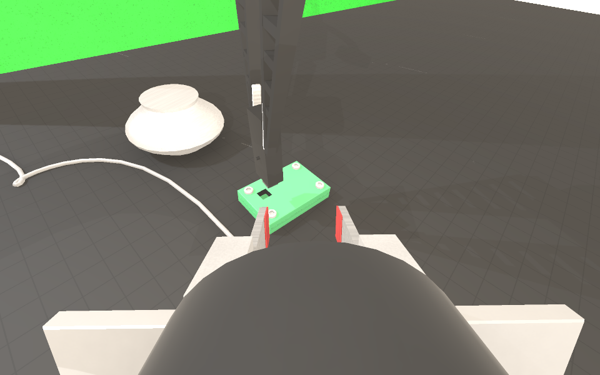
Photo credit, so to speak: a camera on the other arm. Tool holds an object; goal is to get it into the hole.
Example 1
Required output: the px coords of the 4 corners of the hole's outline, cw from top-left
[256, 193], [265, 188], [272, 194], [263, 199]
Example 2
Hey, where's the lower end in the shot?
[270, 183]
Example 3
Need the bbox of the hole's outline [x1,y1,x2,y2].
[256, 188, 272, 199]
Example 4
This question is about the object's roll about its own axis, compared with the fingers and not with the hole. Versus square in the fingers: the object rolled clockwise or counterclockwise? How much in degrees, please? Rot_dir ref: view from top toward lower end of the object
Hard to tell from this view: probably between 4° counterclockwise and 36° counterclockwise. I'd look again from closer, or from another side.
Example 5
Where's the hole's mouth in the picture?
[264, 194]
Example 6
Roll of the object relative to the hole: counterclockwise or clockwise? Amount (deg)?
Unclear from this view: somewhere between 34° clockwise and 2° clockwise. I'd look again from closer, or from another side.
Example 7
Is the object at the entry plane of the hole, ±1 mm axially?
No
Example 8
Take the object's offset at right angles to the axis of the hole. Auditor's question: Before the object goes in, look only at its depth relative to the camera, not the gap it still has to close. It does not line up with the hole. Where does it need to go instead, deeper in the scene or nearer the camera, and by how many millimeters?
Deeper in the scene, 6.2 mm
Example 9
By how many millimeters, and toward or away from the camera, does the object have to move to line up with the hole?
6.2 mm away from the camera.
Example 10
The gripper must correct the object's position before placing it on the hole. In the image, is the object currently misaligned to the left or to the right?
To the right
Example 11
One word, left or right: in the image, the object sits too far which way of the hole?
right
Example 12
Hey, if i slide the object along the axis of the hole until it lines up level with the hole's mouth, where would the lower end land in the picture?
[270, 200]
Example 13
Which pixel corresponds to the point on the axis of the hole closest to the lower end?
[264, 176]
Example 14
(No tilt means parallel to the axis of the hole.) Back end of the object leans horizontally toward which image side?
Left
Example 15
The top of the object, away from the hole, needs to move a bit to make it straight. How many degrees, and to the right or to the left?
4° to the right
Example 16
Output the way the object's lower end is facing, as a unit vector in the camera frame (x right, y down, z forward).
[0.01, 0.73, 0.69]
